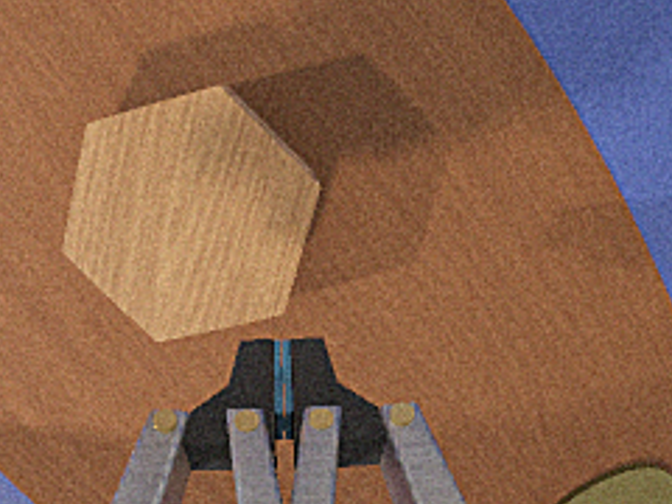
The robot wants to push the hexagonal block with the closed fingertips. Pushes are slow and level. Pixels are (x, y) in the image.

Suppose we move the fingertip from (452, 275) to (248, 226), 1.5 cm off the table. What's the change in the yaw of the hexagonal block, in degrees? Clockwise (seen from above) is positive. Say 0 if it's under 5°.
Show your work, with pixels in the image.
In the image, it goes mostly left.
The center of mass is at (191, 211).
The push's line passes through the center of mass.
Pushing left, through the center of mass, slides it with almost no turn.
Answer: 0
